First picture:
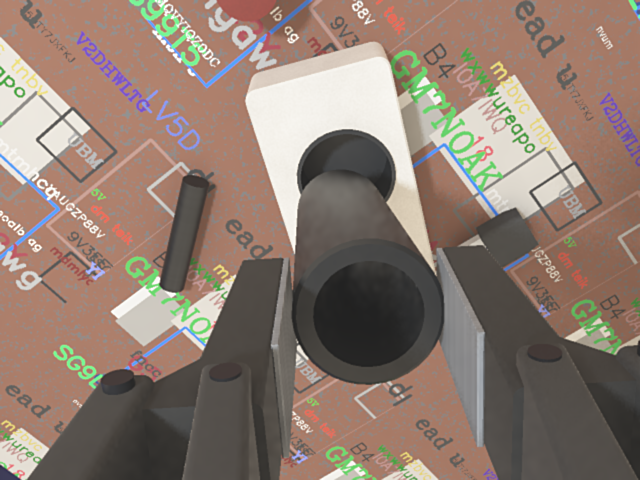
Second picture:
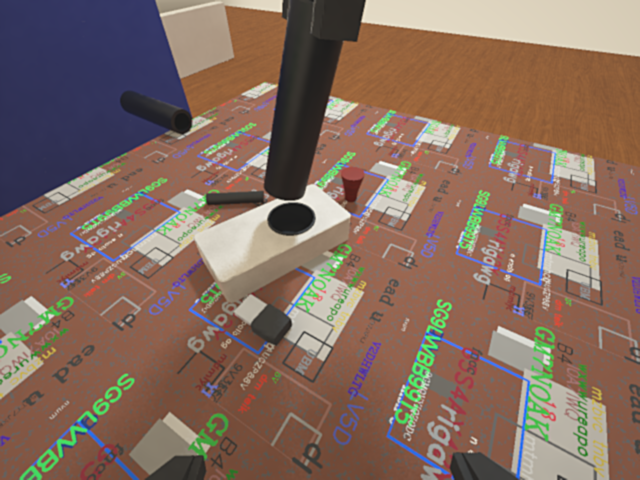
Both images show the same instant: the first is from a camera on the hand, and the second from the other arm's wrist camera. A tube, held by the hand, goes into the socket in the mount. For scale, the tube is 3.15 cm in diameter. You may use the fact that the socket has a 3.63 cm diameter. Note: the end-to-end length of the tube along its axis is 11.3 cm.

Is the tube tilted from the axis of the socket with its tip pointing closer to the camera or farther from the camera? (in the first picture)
Farther

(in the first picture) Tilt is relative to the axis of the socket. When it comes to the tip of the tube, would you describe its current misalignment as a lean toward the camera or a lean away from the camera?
Away

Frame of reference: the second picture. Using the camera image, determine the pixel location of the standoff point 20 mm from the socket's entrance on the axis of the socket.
(289, 197)

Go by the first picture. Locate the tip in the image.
(340, 212)

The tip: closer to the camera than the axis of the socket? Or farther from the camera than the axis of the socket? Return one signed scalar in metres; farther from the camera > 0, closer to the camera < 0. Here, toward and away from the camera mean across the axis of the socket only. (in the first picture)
0.0020

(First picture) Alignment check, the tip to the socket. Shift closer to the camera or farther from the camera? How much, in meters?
Closer, 0.0020 m

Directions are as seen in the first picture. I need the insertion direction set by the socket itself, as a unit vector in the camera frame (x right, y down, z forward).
[-0.01, -0.47, 0.88]

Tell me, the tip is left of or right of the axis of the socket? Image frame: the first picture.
Left

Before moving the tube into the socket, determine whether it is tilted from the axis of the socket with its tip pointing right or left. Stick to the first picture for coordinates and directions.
Left

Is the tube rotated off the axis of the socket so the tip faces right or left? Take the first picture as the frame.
Left

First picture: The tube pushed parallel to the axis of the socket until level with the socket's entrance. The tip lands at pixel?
(337, 183)

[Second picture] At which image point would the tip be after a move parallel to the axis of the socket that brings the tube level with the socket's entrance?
(287, 215)

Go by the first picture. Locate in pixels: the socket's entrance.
(346, 177)

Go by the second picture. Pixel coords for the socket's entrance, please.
(291, 217)

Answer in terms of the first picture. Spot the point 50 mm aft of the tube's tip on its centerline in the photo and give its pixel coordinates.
(349, 244)

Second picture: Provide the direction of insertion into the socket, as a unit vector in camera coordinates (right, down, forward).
[0.00, 0.69, 0.72]

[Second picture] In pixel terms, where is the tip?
(284, 188)

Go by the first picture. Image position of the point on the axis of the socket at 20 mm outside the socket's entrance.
(348, 198)

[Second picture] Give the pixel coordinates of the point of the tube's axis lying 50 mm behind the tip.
(297, 123)
